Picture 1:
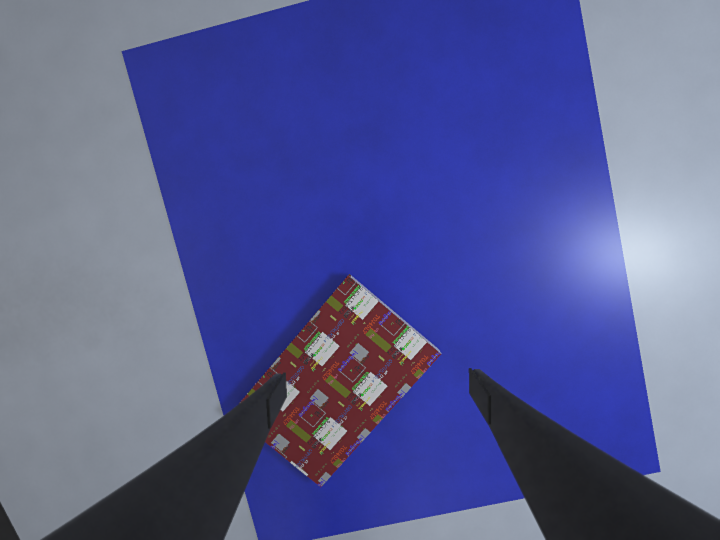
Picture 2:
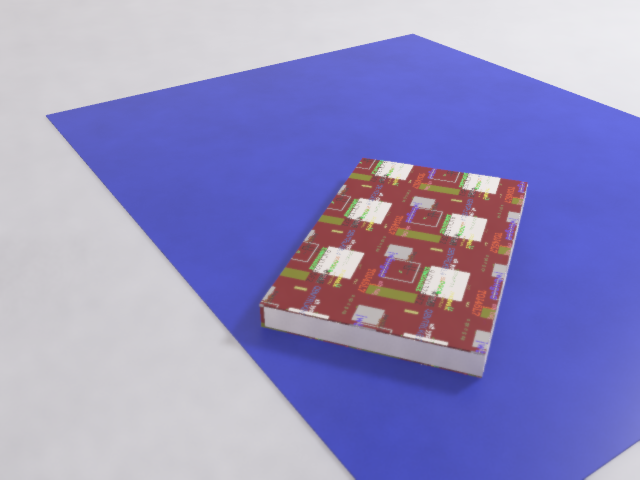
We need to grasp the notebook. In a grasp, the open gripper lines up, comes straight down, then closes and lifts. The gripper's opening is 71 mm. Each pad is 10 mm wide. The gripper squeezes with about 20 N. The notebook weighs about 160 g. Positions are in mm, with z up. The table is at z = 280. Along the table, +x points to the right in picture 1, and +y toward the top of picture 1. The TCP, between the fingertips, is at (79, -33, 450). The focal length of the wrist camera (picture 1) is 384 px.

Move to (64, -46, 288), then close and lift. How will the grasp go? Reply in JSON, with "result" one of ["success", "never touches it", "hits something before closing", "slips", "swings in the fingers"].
{"result": "hits something before closing"}

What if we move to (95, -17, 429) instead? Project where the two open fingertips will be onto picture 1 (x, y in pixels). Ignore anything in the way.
(330, 330) and (493, 325)

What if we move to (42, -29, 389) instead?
(244, 332) and (372, 328)

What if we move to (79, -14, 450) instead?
(285, 337) and (470, 332)

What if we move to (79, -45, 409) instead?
(304, 374) and (447, 371)
